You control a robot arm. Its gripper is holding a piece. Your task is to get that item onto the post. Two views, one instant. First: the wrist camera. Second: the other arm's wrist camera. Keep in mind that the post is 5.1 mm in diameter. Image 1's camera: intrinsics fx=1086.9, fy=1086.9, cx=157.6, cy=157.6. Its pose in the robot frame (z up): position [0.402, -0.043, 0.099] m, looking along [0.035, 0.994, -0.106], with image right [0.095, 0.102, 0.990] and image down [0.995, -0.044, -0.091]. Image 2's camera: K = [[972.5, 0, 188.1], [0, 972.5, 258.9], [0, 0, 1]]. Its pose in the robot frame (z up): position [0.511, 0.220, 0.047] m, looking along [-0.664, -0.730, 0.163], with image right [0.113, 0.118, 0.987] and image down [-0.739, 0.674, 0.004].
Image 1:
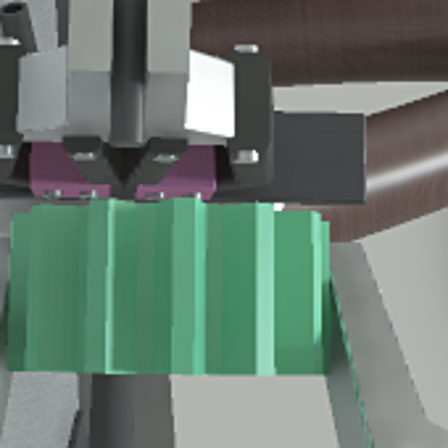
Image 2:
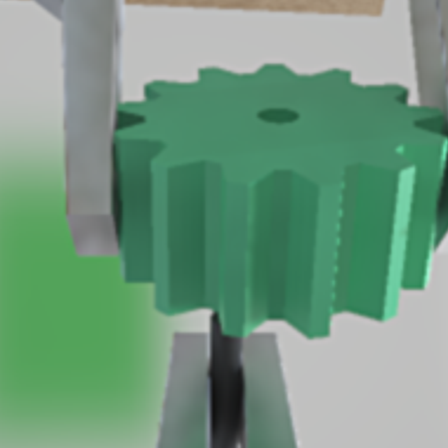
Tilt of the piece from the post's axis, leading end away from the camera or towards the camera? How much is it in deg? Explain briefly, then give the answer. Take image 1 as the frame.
If it were straight, the piece would be seen about 83° from end-on
It's seen about 83° from end-on
Its rear end leans 83 - 83 = 0°
Answer: 0 deg
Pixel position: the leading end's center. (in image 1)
x=169, y=221
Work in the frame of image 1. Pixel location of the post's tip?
x=126, y=144
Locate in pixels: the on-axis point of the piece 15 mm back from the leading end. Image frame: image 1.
x=168, y=324
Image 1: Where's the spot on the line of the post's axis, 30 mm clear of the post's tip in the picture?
x=122, y=350
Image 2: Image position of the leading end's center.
x=272, y=253
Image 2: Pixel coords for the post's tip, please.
x=226, y=316
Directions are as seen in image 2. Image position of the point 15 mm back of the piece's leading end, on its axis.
x=276, y=161
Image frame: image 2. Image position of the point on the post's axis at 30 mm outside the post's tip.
x=230, y=136
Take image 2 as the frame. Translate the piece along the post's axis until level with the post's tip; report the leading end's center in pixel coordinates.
x=269, y=317
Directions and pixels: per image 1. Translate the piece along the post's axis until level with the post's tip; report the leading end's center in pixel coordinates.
x=170, y=145
